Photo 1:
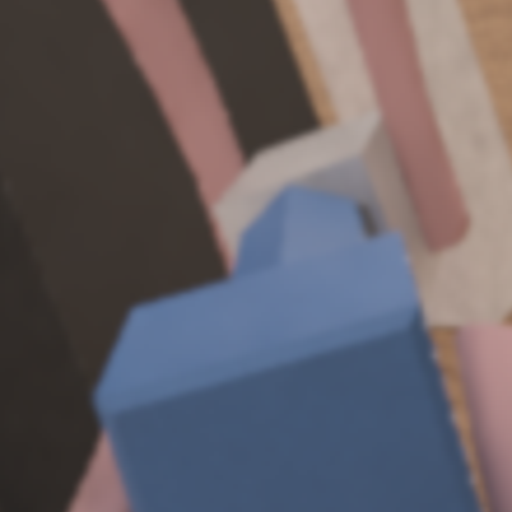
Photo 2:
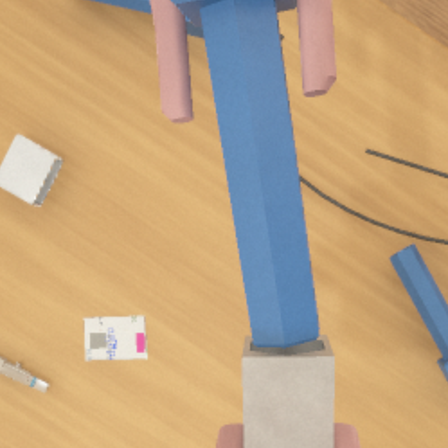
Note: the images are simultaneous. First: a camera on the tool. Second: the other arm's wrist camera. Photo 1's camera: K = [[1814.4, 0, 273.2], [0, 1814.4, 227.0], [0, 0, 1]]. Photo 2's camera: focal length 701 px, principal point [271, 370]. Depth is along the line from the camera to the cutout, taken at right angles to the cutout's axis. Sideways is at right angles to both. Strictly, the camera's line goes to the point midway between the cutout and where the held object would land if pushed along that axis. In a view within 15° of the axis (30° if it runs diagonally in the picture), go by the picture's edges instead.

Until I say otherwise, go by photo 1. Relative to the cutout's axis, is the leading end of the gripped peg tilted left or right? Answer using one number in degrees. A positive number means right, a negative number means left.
-5

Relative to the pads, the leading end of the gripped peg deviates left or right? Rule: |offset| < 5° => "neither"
neither

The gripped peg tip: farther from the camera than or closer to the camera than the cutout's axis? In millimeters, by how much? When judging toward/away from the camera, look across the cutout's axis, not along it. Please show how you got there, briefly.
Photo 1: leading end at [307, 246], cutout at [318, 263]
Photo 2: leading end at [287, 340], cutout at [287, 345]
Let g be the gap along the axis, d the offset away from photo 1's camera, and s the offset to the right in photo 1
s ≈ -2.0 mm
In photo 1 it looks -1.1 mm out along the axis: 0.27 g + 0.96 d + 0.02 s = -1.1
In photo 2 it looks 1.0 mm out along the axis: 0.97 g + 0.15 d + 0.17 s = 1.0
Solving: g = 1.6 mm, d = -1.6 mm
=> 1.6 mm closer

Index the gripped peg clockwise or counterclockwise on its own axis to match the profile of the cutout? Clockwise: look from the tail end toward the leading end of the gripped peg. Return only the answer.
counterclockwise

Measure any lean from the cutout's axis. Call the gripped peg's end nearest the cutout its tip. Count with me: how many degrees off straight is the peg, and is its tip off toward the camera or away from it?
6 degrees, away from the camera.

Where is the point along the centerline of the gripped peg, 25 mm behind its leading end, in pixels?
[307, 295]

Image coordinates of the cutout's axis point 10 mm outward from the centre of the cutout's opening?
[307, 286]

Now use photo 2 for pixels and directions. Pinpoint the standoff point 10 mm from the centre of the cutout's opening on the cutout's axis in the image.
[286, 296]

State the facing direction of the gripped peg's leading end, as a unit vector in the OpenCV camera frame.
[0.15, 0.96, 0.25]

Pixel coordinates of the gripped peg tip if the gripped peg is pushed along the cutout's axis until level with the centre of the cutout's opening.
[287, 348]

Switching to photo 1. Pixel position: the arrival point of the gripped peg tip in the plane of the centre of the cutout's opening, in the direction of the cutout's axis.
[309, 243]
